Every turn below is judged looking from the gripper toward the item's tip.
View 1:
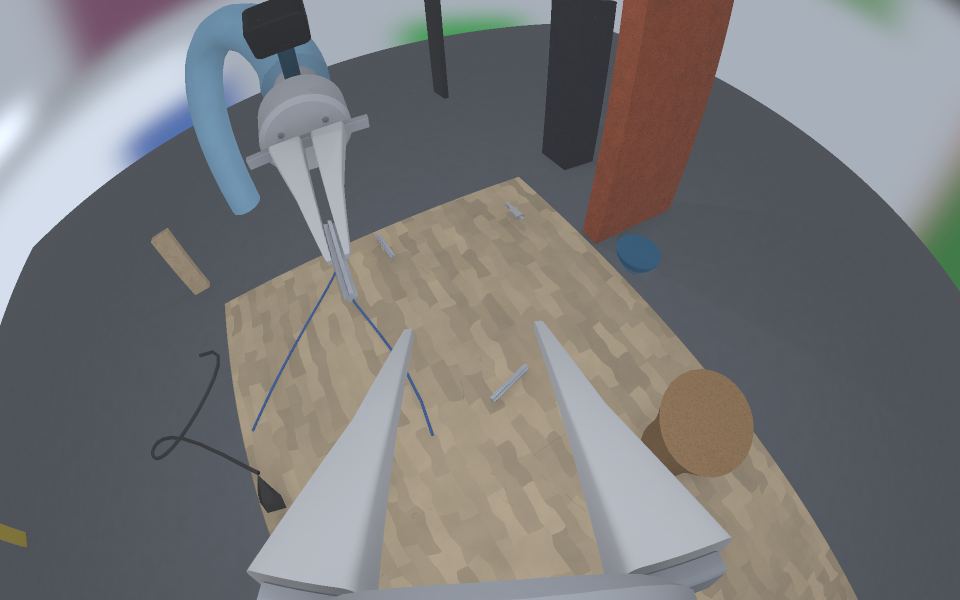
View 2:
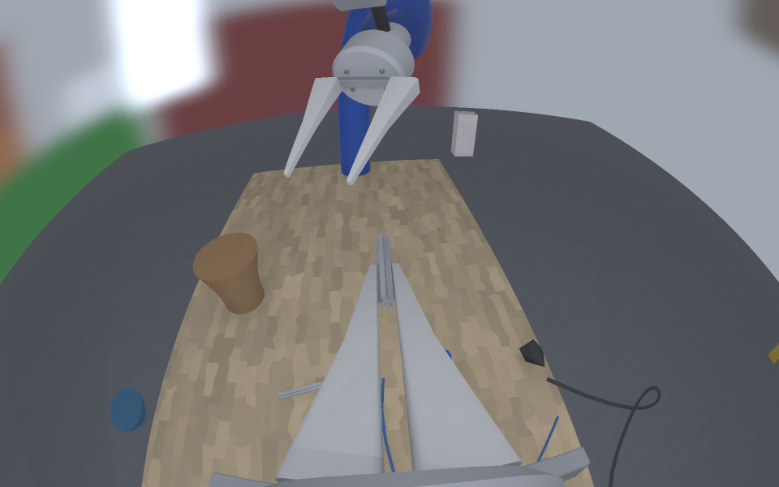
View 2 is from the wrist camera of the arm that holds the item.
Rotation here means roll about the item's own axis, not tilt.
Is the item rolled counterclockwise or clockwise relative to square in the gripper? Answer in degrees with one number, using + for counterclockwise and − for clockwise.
19
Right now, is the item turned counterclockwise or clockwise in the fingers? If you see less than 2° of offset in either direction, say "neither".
counterclockwise
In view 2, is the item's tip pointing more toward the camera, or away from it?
away
